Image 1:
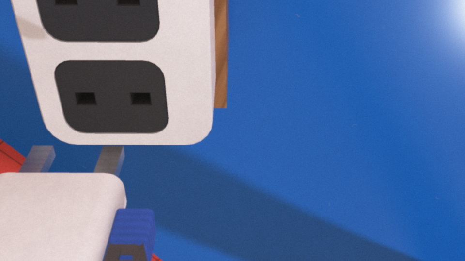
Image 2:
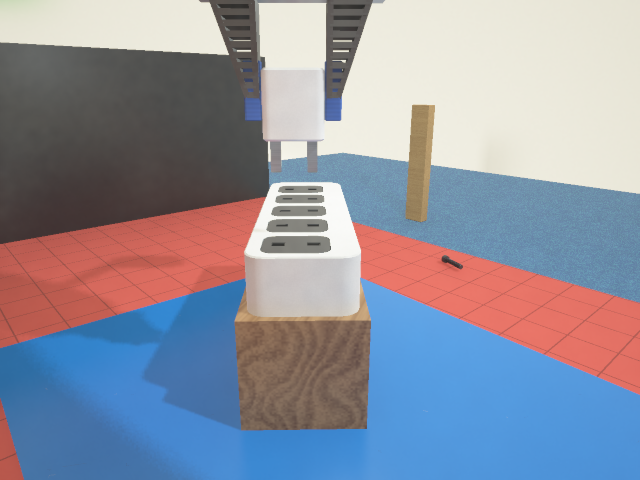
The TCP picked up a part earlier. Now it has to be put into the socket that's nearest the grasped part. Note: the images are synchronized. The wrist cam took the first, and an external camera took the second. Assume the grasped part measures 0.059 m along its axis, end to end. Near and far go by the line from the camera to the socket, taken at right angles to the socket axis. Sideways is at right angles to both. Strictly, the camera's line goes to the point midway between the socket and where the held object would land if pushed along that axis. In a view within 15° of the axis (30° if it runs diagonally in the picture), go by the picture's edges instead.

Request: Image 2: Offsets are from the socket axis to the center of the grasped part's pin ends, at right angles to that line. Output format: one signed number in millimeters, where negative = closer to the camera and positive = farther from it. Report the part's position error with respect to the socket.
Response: 8.2

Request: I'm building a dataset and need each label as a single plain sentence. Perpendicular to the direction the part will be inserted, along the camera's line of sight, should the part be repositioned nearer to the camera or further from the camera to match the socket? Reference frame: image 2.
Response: It should be repositioned nearer to the camera.

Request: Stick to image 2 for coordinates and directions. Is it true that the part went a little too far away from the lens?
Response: Yes
